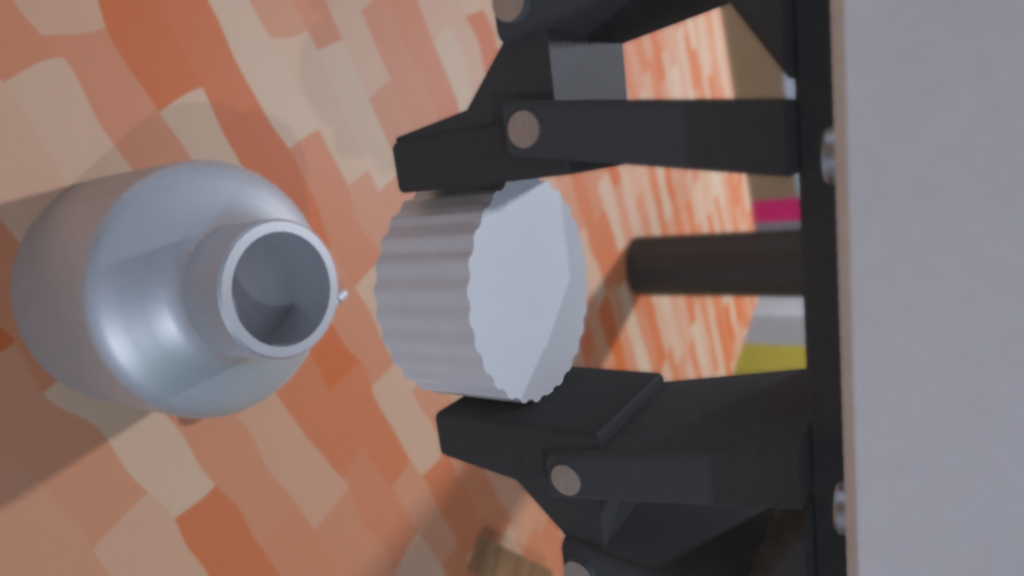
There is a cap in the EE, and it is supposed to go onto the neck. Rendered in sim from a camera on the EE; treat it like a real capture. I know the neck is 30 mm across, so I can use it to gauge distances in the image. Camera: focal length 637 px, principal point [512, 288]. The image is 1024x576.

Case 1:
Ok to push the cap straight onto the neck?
Yes. It's lined up and straight, so push it straight on.

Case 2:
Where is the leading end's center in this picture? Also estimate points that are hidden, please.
[449, 288]

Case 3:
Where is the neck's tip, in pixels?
[284, 289]

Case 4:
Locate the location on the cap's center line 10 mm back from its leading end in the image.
[496, 288]

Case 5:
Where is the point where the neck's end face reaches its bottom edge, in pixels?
[284, 356]

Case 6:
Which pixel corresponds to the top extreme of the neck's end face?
[284, 221]

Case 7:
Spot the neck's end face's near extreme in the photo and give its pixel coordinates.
[221, 289]

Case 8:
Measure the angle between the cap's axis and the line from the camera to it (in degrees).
51

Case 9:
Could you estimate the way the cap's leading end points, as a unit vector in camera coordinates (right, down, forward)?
[-0.83, 0.00, 0.55]

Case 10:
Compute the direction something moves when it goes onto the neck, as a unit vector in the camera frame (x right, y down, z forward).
[-0.83, 0.00, 0.55]

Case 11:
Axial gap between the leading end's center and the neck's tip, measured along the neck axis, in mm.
45 mm

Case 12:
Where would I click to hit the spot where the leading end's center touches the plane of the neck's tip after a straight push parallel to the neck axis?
[284, 288]
